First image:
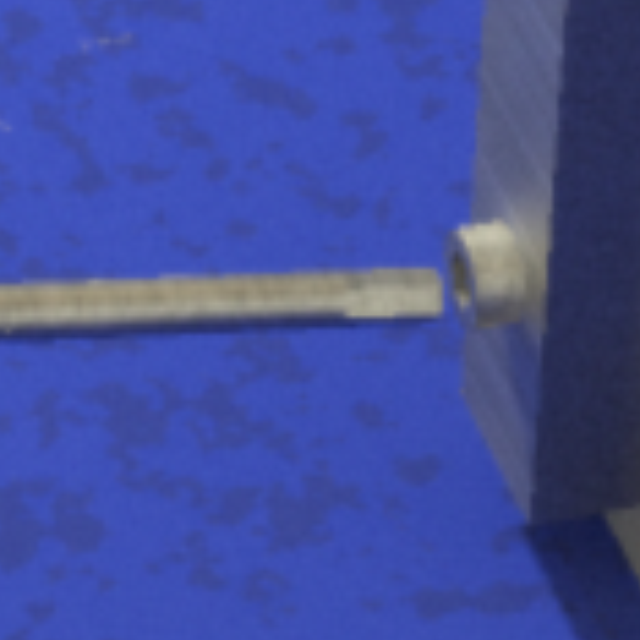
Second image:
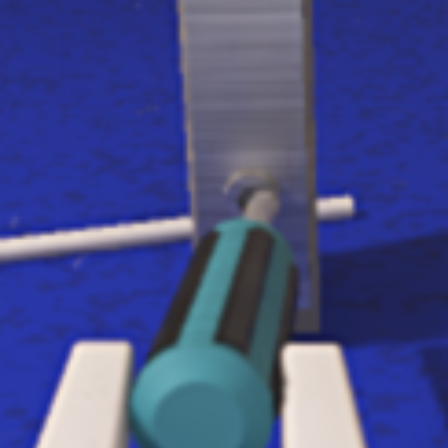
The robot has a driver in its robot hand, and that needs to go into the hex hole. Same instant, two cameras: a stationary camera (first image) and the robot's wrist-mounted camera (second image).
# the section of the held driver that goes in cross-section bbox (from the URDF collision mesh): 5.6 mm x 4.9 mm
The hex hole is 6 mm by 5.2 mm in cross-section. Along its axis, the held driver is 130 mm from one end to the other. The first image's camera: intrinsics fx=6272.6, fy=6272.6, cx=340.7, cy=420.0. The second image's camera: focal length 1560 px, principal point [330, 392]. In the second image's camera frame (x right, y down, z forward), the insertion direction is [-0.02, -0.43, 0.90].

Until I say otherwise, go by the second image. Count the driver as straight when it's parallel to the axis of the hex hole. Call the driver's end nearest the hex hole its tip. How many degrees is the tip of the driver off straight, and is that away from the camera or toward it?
7°, away from the camera
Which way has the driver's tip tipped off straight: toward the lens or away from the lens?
Away from the lens, by 7°.
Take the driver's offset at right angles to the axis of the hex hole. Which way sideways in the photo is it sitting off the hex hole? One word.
right
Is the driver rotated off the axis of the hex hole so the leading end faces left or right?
right
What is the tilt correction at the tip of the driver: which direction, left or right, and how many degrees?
Left, 2°
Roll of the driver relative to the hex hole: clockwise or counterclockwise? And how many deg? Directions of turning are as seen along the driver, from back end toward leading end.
Unclear from this view: probably between 14 degrees clockwise and 16 degrees counterclockwise. I'd look again from closer, or from another side.
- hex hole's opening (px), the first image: [460, 280]
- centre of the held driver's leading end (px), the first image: [436, 295]
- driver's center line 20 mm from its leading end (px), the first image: [241, 303]
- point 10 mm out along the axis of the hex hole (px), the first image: [363, 296]
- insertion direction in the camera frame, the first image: [0.95, -0.17, 0.25]
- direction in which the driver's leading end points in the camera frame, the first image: [0.95, -0.05, 0.32]
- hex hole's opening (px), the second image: [251, 200]
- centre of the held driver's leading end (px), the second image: [263, 202]
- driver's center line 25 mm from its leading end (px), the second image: [256, 229]
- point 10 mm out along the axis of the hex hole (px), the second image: [250, 218]
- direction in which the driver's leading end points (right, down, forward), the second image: [0.01, -0.30, 0.95]
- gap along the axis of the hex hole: 3.4 mm
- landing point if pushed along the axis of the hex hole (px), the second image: [264, 197]
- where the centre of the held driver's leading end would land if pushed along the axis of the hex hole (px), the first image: [468, 289]
